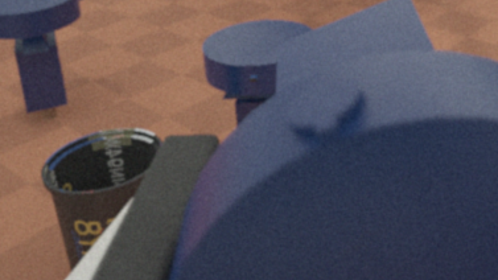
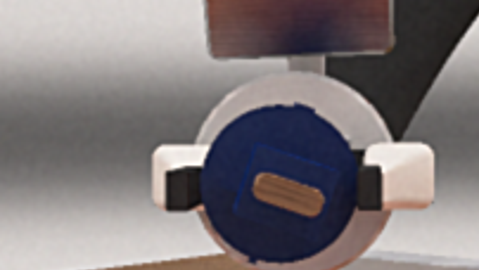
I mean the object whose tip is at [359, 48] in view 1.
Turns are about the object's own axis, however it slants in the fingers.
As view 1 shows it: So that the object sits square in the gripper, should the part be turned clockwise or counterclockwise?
clockwise
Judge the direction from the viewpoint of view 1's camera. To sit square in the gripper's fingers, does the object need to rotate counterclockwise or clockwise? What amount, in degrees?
clockwise, 19 degrees
